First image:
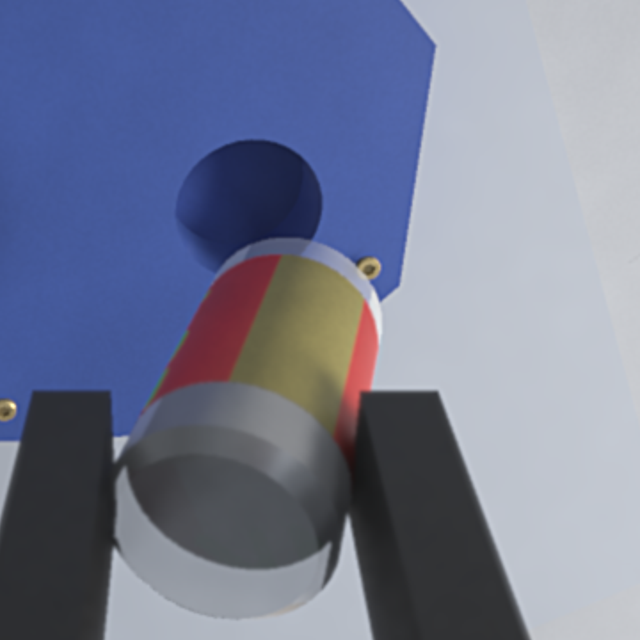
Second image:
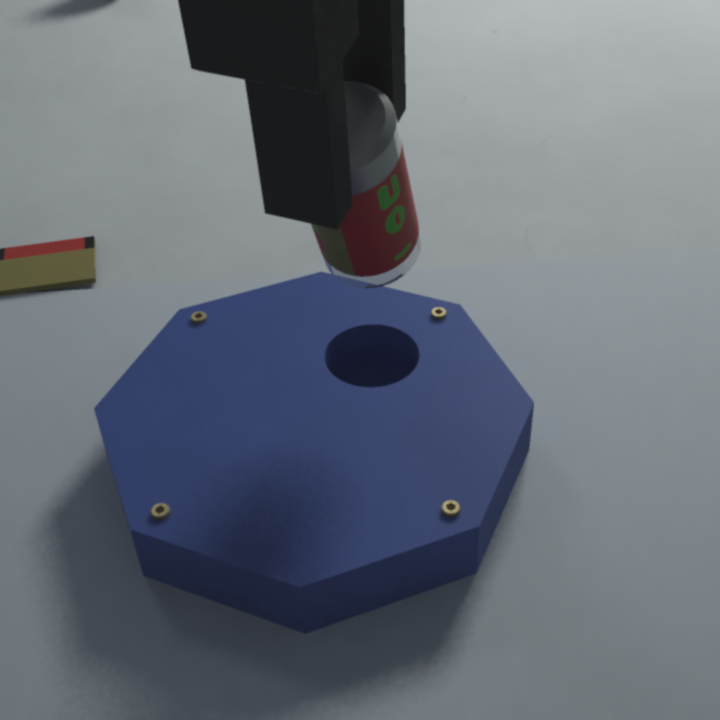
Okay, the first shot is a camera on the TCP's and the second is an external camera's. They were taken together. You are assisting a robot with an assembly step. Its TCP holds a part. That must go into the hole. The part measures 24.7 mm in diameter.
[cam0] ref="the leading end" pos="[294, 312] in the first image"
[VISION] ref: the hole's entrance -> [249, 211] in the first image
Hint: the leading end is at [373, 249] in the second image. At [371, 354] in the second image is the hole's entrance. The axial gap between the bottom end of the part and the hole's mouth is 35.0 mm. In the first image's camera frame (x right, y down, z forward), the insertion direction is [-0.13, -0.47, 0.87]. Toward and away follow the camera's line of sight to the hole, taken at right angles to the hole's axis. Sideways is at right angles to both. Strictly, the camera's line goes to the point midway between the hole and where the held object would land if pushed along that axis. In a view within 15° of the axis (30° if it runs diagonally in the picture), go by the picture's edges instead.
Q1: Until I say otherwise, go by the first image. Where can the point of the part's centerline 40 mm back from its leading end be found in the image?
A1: [234, 483]

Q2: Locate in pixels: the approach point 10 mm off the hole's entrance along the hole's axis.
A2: [260, 234]

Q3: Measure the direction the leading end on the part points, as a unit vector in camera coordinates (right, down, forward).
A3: [0.25, -0.46, 0.85]

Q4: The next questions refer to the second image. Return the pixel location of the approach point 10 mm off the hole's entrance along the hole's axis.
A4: [370, 326]

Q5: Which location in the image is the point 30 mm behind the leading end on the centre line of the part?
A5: [352, 176]

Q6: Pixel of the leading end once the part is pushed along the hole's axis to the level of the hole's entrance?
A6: [376, 355]

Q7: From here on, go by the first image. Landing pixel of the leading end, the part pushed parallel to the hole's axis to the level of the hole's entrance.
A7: [250, 217]

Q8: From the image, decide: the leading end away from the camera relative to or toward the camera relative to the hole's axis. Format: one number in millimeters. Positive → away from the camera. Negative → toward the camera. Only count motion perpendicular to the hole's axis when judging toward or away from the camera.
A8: 1.2

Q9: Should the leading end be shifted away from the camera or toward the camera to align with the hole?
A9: Toward

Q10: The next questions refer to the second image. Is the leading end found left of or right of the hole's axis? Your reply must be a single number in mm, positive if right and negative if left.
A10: 1.2

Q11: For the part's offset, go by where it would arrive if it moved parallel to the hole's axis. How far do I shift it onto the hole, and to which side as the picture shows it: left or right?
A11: 1.2 mm to the left

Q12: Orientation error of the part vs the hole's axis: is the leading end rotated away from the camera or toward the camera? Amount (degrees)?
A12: Away, 20 deg

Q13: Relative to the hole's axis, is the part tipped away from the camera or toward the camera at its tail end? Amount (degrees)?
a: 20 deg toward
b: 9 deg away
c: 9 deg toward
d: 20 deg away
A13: a

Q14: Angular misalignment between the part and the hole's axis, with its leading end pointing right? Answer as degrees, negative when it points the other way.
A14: 8
